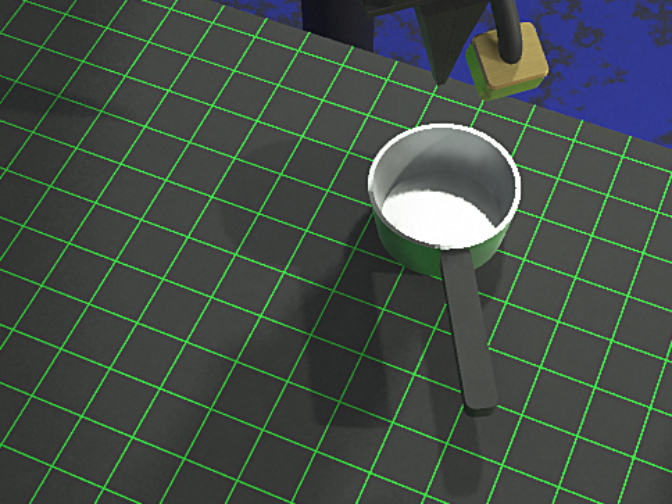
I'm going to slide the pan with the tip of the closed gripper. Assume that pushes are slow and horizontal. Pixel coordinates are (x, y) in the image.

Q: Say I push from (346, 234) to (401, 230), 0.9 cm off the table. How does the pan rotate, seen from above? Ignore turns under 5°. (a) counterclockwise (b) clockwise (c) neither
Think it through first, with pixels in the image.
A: In the image, it goes mostly right.
The center of mass is at (444, 218). Projected to the push's height, it's at (443, 226).
The push's line passes through the center of mass.
Pushing right, through the center of mass, slides it with almost no turn.
Answer: c
